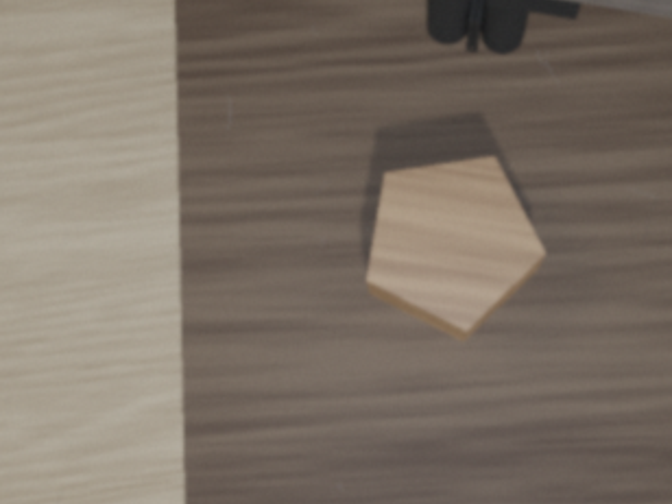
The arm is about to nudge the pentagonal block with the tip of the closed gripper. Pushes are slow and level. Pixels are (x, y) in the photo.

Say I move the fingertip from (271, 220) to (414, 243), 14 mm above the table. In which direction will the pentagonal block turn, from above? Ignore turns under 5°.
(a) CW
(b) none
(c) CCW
b
